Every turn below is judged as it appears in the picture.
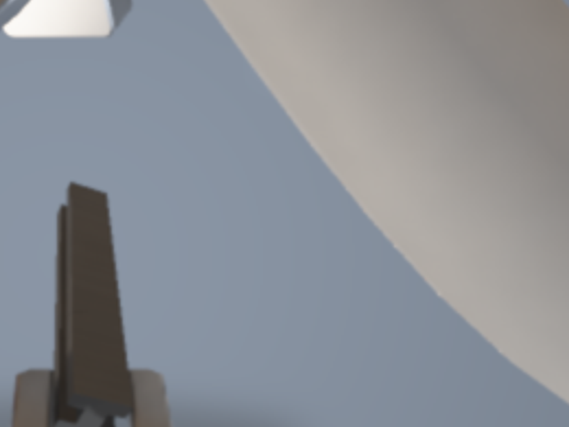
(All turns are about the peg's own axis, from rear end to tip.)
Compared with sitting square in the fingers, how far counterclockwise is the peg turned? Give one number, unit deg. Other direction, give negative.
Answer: -20
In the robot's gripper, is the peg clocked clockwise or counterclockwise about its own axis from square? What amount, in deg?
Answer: Clockwise, 20°
